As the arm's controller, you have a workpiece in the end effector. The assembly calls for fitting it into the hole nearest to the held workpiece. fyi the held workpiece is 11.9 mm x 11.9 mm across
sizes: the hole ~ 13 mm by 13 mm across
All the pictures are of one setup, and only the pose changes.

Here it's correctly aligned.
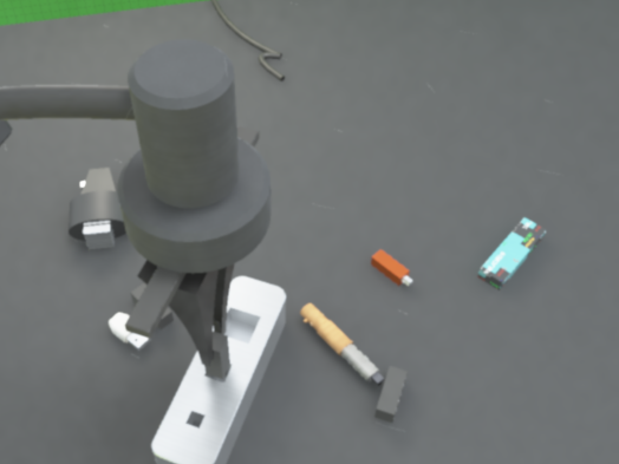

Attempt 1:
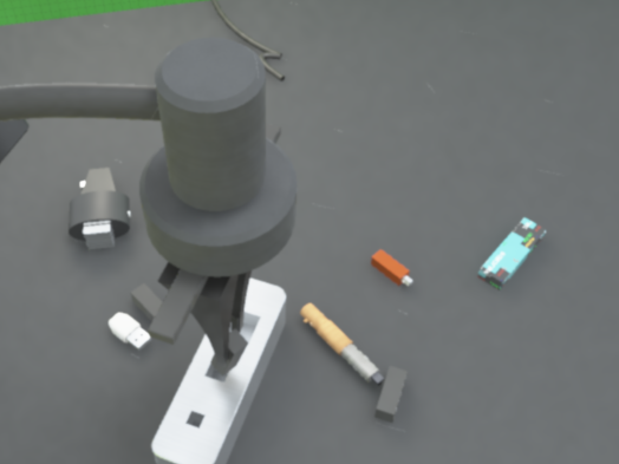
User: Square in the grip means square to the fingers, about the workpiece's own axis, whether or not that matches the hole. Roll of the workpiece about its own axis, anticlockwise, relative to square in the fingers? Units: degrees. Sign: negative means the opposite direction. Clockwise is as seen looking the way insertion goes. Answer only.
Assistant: -26
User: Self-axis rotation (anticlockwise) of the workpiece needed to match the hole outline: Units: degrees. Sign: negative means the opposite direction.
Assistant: 25
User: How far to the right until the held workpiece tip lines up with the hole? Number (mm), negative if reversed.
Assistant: -3.6

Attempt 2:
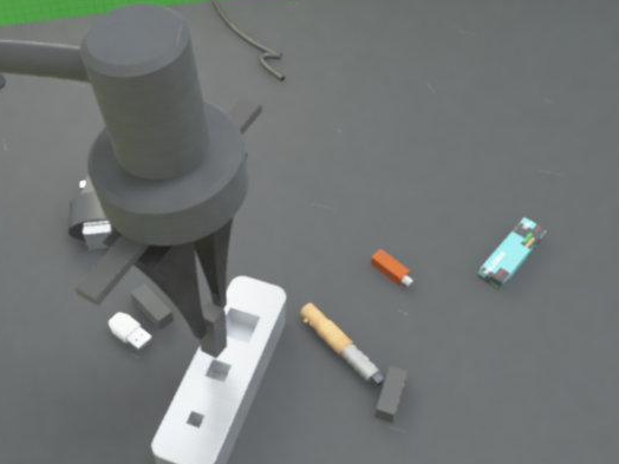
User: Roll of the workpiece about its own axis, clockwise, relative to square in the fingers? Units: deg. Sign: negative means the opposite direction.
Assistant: -1
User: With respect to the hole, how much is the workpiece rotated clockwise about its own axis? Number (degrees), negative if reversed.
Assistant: 11
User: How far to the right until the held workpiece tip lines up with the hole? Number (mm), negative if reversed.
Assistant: 0.9

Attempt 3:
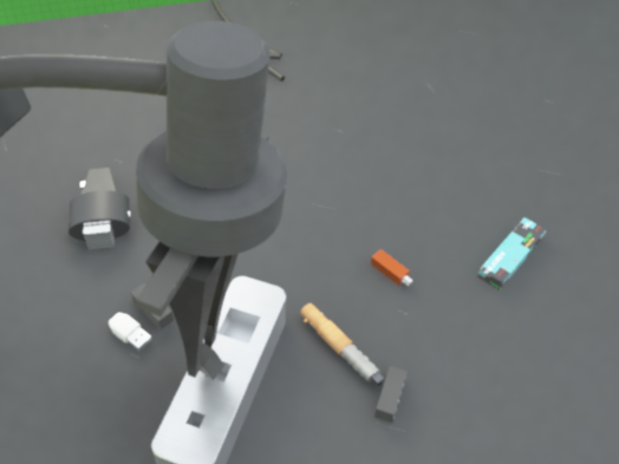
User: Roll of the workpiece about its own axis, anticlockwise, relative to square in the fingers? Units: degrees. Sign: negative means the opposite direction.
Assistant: -17
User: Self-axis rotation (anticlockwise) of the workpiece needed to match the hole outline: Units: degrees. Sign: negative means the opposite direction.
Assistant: 16
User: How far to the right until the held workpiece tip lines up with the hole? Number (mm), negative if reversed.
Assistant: 3.8
